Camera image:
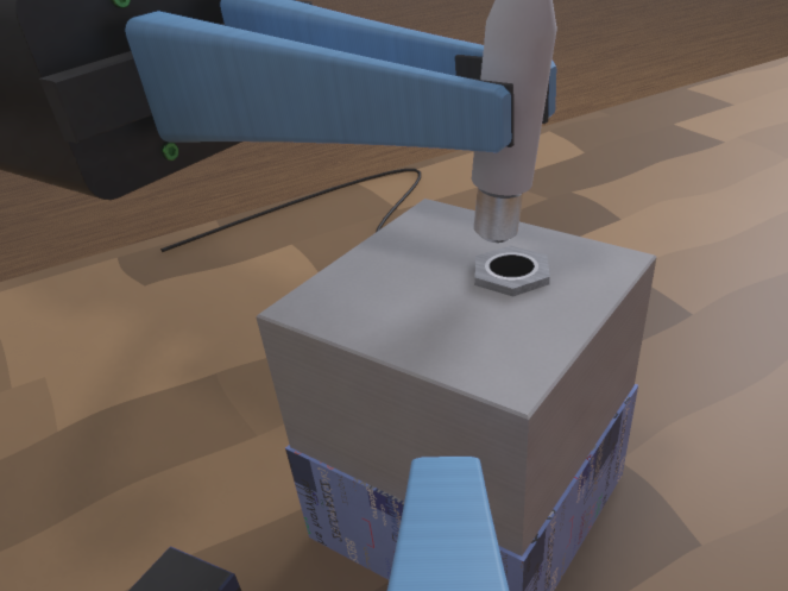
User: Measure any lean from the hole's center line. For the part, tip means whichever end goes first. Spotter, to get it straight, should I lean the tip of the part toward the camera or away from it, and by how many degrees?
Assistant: Toward the camera, 2°
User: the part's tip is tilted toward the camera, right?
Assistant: no
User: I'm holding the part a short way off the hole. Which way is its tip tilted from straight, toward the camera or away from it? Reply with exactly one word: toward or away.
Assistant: away
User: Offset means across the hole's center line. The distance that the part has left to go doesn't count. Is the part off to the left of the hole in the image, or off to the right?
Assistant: It's off to the left.
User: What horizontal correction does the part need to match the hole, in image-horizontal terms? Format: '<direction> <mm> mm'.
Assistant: right 4.3 mm
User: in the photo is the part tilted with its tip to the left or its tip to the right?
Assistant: left
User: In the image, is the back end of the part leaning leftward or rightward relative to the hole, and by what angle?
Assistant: Rightward, 6°
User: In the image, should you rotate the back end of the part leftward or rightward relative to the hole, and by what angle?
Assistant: Leftward, 6°
